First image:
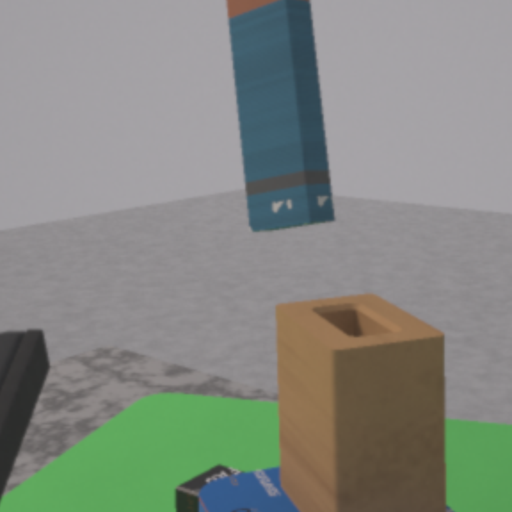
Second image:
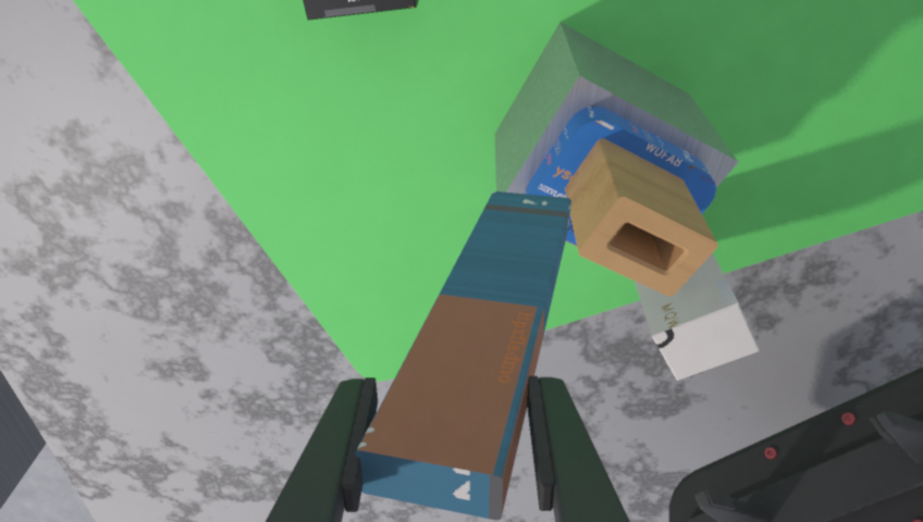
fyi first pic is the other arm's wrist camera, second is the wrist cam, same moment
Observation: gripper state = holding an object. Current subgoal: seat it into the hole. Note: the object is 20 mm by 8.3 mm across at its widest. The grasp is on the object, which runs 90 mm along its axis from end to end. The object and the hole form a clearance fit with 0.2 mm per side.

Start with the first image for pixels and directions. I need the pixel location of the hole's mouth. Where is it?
(355, 318)
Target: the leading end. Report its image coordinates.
(291, 226)
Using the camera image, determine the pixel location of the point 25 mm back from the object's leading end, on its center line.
(280, 117)
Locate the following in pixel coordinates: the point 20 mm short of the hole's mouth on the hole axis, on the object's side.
(353, 214)
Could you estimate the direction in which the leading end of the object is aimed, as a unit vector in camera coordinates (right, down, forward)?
[0.11, 0.99, -0.12]
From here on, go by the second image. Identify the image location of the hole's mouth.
(647, 249)
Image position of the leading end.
(530, 209)
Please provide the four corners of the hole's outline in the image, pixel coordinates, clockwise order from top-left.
(626, 223), (686, 252), (667, 273), (608, 246)
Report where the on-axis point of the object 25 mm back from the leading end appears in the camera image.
(513, 255)
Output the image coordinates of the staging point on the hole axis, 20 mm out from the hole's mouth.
(663, 292)
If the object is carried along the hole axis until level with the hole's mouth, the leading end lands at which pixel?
(528, 188)
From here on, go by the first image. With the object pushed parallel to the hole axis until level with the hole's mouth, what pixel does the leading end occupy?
(293, 275)
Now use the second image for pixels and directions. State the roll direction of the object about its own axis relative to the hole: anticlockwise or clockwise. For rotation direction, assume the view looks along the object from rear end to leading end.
Anticlockwise
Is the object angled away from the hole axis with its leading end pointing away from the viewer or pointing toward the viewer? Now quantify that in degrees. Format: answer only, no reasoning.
9.5 deg away
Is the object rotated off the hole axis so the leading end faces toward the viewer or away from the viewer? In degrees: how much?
9.5 deg away
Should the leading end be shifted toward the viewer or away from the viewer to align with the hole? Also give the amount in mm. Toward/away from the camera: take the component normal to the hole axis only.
29.0 mm away
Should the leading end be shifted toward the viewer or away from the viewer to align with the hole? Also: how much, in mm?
29.0 mm away
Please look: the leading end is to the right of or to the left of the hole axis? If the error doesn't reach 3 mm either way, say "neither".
Left
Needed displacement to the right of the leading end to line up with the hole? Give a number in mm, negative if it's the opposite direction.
27.0
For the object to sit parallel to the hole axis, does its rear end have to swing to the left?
No
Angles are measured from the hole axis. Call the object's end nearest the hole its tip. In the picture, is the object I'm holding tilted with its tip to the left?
No
